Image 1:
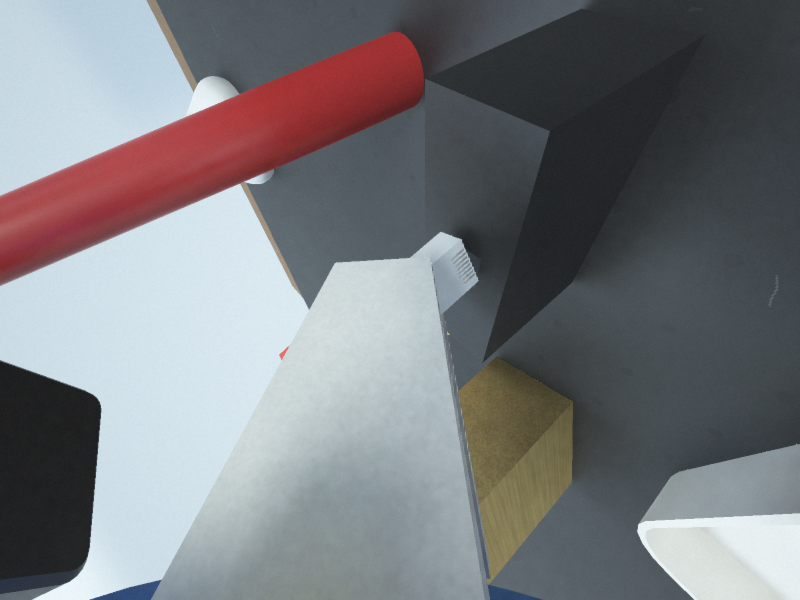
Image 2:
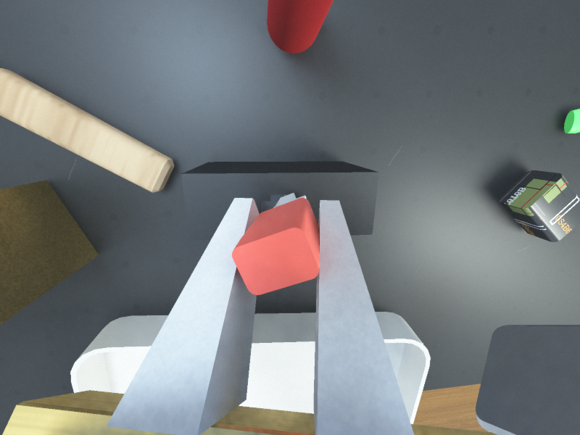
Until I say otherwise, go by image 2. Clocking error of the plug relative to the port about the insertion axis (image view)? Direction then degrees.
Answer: CCW 22 deg
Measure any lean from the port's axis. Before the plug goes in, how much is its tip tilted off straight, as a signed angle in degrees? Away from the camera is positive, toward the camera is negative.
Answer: +4°
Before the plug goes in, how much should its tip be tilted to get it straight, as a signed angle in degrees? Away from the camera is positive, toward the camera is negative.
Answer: -4°
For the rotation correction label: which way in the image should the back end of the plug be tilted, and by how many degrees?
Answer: Right, 11°
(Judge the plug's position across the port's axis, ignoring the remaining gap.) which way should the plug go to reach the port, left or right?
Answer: left
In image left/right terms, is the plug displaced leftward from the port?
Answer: No
